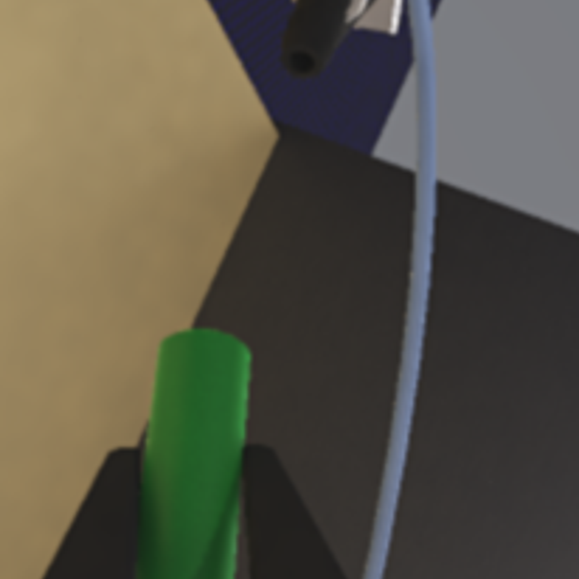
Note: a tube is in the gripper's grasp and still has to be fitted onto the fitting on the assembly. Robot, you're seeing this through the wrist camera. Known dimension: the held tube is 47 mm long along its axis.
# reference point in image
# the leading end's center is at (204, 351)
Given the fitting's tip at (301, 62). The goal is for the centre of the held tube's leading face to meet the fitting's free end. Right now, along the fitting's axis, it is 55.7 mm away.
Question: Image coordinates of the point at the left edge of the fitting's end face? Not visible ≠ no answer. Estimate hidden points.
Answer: (281, 54)
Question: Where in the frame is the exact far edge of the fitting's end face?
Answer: (295, 77)
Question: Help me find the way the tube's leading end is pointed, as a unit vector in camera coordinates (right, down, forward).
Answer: [0.09, -0.82, 0.56]
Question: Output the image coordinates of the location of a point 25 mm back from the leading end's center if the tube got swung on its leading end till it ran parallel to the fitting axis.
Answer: (137, 529)
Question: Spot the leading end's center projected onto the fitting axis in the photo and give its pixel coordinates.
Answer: (190, 352)
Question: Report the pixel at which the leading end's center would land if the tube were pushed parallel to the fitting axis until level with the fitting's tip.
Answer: (312, 60)
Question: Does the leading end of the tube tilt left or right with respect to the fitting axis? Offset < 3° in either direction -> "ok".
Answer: left
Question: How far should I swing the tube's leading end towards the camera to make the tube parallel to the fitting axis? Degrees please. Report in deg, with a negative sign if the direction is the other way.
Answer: -1
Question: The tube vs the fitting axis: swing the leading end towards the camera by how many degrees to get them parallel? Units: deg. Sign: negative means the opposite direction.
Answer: -1
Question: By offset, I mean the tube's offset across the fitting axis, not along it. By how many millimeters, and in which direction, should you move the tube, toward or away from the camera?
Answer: 1 mm away from the camera
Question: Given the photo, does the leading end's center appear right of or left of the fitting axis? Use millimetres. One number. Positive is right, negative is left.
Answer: +2
